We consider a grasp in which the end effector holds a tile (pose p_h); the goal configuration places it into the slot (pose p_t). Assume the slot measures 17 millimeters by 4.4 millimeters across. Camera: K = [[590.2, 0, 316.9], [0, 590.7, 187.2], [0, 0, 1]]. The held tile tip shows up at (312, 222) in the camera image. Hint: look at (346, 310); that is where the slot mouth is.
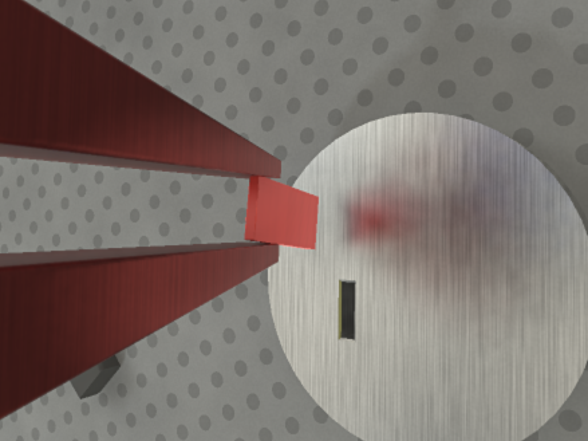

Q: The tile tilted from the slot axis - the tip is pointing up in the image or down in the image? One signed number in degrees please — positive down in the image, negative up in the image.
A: 5
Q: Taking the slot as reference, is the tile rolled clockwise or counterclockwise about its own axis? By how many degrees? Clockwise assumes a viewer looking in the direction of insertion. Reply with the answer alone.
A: 1° clockwise
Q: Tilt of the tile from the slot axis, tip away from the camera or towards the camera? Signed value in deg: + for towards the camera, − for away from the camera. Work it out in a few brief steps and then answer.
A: Tip at (312, 222)
30 mm back along its center line: (264, 210)
If it were straight, that would be at (252, 223)
The difference has a component of 13.0 px towards the camera
At about 3.35 px/mm, that's 13.0 / 3.35 = 3.9 mm
Its rear end leans asin(3.9 / 30) = 7° that way, so its tip points away from the camera
=> -7
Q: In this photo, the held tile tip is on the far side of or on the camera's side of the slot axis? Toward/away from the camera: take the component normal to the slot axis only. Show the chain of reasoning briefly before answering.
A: Tip at (312, 222), slot at (346, 310)
Gap along the axis ≈ 11.2 mm
Pushed straight in, it lands at (331, 222)
Its miss has a component of 2.5 px away from the camera
Scale that way ≈ 2.9 px/mm
Offset = 2.5 / 2.9 = 0.9 mm
=> Far side
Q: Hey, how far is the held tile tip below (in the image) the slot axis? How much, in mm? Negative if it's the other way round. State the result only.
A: -26.9
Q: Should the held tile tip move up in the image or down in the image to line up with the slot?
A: Down
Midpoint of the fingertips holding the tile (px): (263, 210)
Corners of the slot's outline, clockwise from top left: (340, 281), (353, 282), (353, 340), (340, 338)
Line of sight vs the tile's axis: 24°
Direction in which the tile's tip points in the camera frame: [0.39, 0.15, 0.91]
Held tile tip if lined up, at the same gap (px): (329, 315)
